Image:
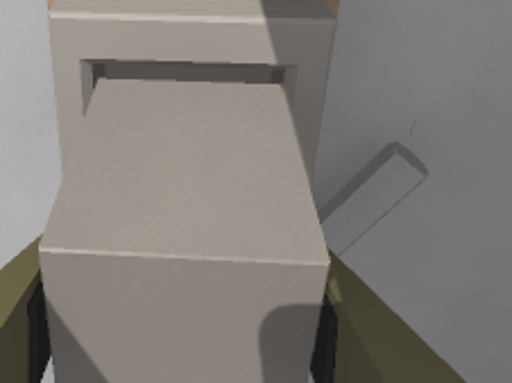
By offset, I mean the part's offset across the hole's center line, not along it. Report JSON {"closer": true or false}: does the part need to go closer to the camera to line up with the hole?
{"closer": false}

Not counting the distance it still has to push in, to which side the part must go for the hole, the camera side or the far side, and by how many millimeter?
To the far side, 2.1 mm.
